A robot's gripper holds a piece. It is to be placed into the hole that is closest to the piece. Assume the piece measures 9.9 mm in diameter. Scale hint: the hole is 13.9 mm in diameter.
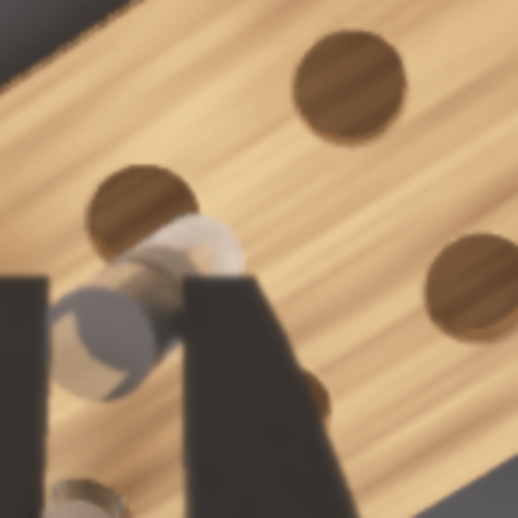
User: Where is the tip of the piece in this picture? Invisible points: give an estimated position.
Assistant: [200, 258]
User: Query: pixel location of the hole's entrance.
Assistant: [144, 220]
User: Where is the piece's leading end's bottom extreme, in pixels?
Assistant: [199, 298]
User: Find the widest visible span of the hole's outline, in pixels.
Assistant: 113 px
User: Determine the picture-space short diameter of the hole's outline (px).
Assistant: 109 px
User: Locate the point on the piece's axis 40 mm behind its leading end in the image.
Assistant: [104, 338]
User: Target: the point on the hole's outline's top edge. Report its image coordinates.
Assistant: [144, 164]
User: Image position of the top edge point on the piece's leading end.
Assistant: [200, 217]
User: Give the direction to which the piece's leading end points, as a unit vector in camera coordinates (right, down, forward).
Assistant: [0.23, -0.04, 0.97]
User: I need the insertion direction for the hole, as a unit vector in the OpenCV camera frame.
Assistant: [0.06, -0.13, 0.99]
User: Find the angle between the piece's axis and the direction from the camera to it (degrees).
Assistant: 15.2°
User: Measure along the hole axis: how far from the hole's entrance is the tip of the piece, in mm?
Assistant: Hard to tell from nearly end-on: roughly 16 to 37 mm. A look from the side would settle it.
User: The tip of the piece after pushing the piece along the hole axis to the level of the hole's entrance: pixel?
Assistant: [206, 211]
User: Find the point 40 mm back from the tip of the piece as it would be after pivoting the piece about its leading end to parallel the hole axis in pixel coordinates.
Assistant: [183, 380]
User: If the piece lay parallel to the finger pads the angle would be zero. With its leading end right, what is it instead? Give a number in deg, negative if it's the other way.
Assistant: 13.2
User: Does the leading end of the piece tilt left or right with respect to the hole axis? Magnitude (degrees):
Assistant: right, 9.7°
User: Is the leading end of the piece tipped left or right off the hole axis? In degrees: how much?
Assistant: right, 9.7°
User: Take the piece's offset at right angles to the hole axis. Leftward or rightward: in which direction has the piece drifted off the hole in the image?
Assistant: Rightward
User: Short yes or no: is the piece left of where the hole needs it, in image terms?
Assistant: No
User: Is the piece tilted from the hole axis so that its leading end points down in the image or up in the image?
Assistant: down
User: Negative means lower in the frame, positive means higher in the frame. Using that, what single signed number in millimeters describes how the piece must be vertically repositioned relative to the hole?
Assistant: -1.1 mm
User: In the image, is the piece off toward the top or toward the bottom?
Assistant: Top
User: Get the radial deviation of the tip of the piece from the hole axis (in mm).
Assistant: 7.7 mm
